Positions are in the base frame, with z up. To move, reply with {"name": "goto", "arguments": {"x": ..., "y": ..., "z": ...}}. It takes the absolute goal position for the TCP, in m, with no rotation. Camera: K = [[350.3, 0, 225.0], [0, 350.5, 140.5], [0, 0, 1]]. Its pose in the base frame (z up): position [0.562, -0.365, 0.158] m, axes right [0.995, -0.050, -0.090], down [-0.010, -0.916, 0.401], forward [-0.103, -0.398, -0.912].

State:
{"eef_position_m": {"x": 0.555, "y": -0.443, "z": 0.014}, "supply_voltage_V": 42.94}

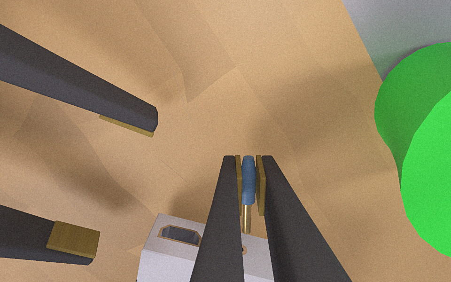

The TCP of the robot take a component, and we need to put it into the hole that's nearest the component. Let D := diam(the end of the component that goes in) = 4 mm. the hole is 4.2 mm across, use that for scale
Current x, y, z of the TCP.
{"x": 0.555, "y": -0.443, "z": 0.014}
